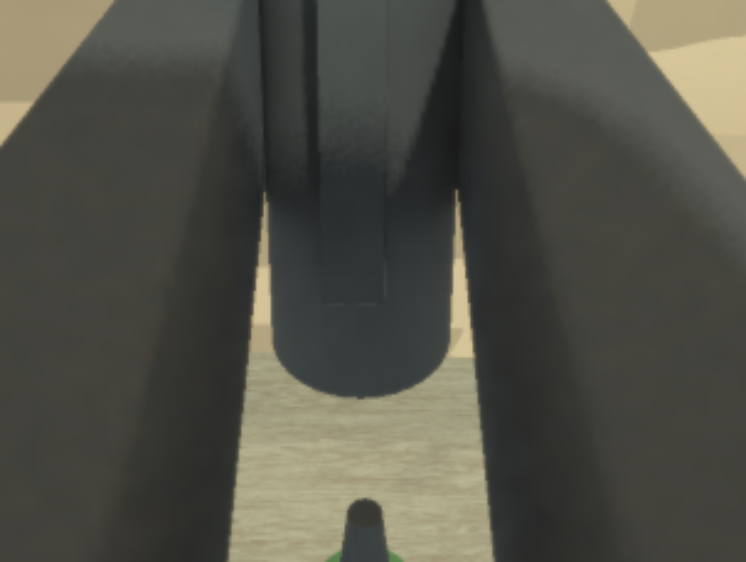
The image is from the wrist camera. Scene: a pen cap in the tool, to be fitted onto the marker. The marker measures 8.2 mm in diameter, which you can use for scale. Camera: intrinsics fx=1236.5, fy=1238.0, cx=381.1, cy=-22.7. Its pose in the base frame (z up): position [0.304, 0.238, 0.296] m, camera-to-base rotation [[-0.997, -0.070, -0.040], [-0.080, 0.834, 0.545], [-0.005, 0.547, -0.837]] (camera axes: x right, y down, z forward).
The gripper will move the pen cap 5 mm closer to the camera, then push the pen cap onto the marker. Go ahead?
Yes. It's already straight, so go ahead.

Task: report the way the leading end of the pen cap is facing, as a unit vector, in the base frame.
[-0.07, 0.99, 0.13]

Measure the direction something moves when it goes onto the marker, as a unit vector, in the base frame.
[-0.07, 0.99, 0.13]

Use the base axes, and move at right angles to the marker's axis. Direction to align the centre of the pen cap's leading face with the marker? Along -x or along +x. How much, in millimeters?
0 mm

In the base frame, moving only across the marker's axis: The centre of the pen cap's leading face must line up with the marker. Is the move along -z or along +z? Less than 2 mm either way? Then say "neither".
+z

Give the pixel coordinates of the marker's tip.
(364, 512)

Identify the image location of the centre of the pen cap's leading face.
(361, 335)

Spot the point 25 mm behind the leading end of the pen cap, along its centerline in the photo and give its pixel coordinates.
(361, 9)

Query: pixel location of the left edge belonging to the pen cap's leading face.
(272, 335)

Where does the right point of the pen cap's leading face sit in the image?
(450, 335)

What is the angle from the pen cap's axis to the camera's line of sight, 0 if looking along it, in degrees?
47.9°

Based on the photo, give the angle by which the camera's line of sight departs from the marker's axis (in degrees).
40.7°

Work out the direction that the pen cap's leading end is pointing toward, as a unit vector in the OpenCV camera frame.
[-0.01, 0.90, 0.44]

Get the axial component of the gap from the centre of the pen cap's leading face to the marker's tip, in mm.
11 mm

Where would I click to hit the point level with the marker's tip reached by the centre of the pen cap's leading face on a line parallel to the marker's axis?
(361, 457)

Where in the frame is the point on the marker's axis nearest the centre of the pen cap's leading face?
(365, 387)

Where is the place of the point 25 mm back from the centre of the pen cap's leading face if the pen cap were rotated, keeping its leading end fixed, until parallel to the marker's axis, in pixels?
(361, 9)
